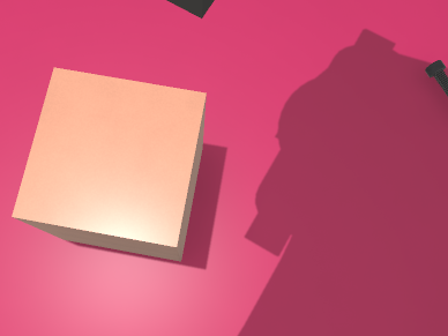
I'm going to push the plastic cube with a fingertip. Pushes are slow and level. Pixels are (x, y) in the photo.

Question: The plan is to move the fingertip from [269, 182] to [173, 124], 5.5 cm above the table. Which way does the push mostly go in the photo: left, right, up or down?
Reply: left

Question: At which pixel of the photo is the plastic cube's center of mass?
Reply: [125, 176]

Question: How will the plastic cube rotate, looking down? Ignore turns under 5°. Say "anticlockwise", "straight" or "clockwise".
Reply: anticlockwise
